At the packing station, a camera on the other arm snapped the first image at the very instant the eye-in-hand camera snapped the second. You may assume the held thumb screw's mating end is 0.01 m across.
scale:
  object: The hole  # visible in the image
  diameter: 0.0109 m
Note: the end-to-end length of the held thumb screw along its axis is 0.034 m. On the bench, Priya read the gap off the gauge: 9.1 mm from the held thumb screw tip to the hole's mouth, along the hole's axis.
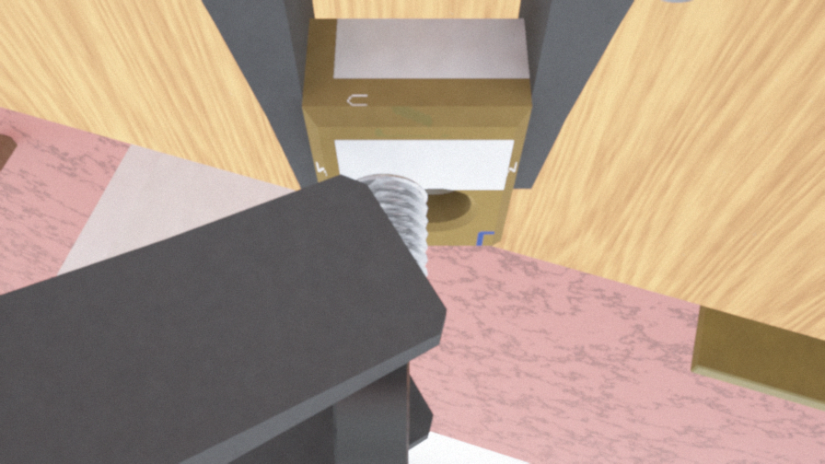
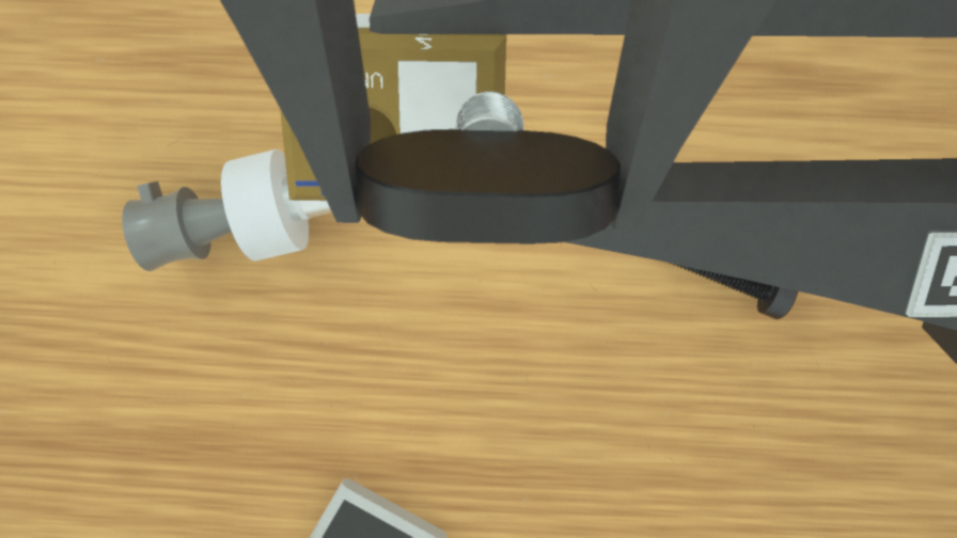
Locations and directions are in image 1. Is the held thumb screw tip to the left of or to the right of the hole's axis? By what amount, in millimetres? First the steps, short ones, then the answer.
Leading end at (385,194), hole at (434,211)
Gap along the axis ≈ 9.1 mm
Pushed straight in, it lands at (386,129)
Its miss has a component of 47.4 px to the left
Scale that way ≈ 7.45 px/mm
Offset = 47.4 / 7.45 = 6.4 mm
So: 6.4 mm left
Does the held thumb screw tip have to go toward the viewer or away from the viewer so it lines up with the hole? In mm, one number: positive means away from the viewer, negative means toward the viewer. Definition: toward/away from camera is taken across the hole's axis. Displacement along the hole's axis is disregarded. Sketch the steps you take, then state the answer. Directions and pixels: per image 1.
Image 1: leading end at (385,194), hole at (434,211)
Image 2: leading end at (489,123), hole at (362,141)
Let g be the gap along the axis, d the offset away from image 1's camera, and s the offset to the right in image 1
s ≈ -6.4 mm
In image 1 it looks -2.1 mm out along the axis: 0.87 g + 0.49 d + 0.02 s = -2.1
In image 2 it looks 15.9 mm across the axis (right is positive): -0.92 d + 0.4 s = 15.9
Solving: g = 9.0 mm, d = -20.1 mm
So: 20.1
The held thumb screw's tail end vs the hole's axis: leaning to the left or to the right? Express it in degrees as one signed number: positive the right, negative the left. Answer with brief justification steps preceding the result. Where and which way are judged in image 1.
Leading end at (385,194)
20 mm back along its center line: (379,360)
If it were straight, that would be at (381,360)
The difference has a component of 1.9 px to the left
At about 9.64 px/mm, that's 1.9 / 9.64 = 0.2 mm
Its tail end leans asin(0.2 / 20) = 1° that way, so its leading end points to the right
So: -1
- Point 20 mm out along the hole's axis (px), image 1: (436,341)
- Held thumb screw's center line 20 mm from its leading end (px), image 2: (487,173)
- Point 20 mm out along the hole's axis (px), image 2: (342,190)
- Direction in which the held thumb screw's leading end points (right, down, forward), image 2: [0.02, -0.46, 0.89]
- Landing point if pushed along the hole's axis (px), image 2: (489,104)
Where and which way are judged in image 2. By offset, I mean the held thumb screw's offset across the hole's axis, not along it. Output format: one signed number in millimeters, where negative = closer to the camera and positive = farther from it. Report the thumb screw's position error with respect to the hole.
-10.8
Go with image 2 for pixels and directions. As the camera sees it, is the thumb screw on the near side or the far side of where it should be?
the near side
